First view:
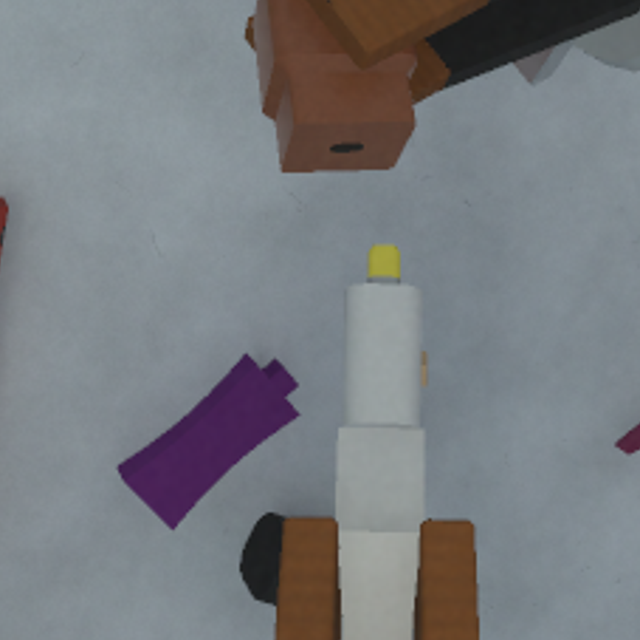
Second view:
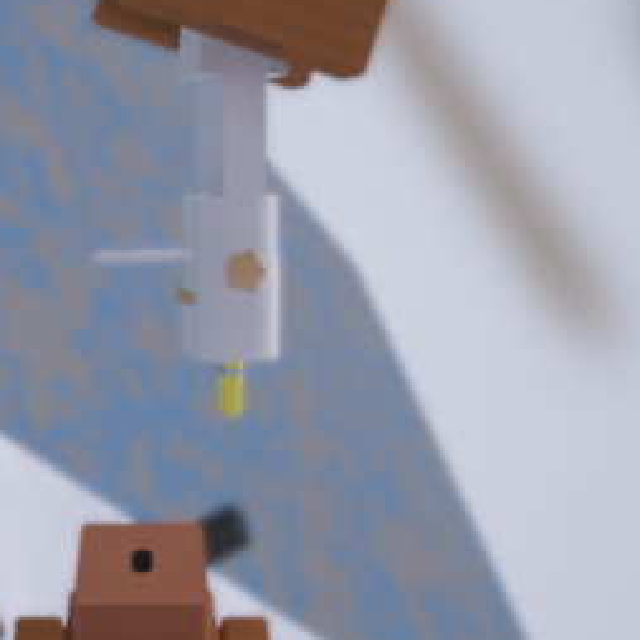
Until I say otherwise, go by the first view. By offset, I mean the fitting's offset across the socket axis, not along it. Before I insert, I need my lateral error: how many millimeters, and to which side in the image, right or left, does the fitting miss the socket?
2.7 mm, right

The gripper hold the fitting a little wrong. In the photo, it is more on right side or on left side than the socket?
Right side

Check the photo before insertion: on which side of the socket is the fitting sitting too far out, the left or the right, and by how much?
The right, 2.7 mm

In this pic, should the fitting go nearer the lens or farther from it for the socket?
Farther

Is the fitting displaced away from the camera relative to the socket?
No

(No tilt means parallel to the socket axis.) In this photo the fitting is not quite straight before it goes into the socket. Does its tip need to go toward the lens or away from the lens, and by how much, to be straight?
Toward the lens, 2°

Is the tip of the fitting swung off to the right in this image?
Yes.

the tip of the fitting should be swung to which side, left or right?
left

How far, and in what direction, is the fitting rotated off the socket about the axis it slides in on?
12 degrees counterclockwise
